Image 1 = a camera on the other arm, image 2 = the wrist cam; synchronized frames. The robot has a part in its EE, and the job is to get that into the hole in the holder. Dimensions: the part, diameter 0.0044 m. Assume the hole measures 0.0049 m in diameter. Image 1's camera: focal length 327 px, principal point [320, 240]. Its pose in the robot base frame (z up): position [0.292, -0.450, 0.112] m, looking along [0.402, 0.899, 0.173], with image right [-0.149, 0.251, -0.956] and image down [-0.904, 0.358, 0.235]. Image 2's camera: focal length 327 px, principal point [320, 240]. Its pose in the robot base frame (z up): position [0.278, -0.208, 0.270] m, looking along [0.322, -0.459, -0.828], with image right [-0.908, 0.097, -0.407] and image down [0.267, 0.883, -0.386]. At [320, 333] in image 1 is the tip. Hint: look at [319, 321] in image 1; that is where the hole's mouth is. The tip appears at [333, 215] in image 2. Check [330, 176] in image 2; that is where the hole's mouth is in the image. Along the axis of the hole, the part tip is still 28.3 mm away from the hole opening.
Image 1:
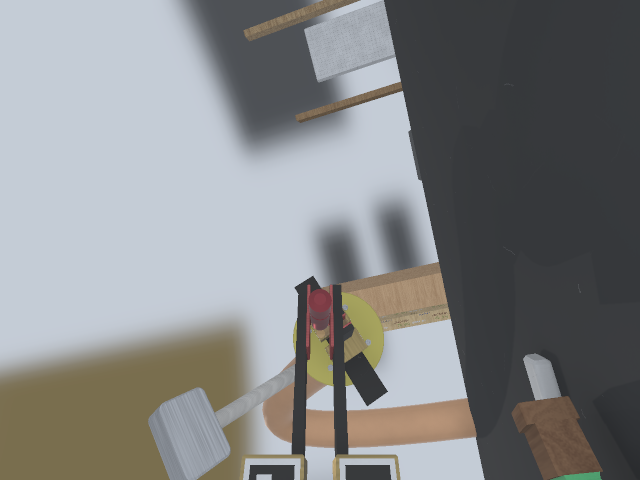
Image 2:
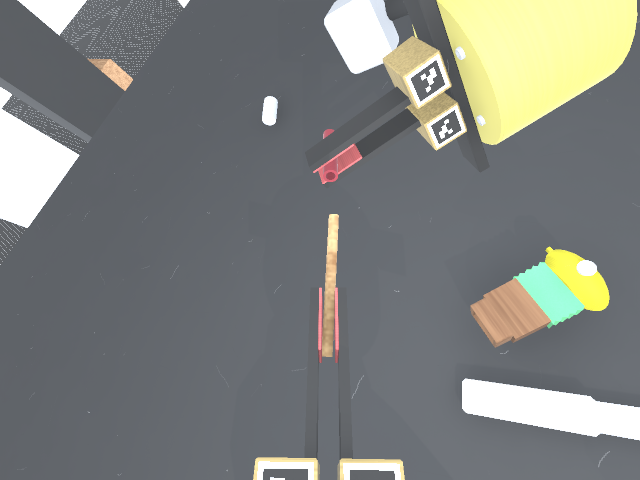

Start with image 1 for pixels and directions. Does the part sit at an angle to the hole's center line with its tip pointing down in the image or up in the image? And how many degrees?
Down, 14.5°
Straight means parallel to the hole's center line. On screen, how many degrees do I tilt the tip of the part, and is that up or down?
14.5°, up
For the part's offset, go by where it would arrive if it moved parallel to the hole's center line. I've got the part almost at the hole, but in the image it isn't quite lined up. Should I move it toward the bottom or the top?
top
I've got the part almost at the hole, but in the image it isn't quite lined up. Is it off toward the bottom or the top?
bottom
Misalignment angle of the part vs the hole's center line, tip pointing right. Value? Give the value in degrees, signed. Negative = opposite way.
-16.8
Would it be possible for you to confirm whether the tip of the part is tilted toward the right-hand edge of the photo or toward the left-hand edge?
It is tilted toward the left-hand edge.
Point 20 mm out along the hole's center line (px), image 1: [319, 328]
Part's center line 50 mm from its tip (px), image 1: [342, 323]
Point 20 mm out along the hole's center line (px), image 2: [331, 203]
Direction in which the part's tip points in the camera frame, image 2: [0.06, -0.95, 0.32]
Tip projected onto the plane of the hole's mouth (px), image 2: [332, 175]
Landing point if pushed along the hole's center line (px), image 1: [320, 323]
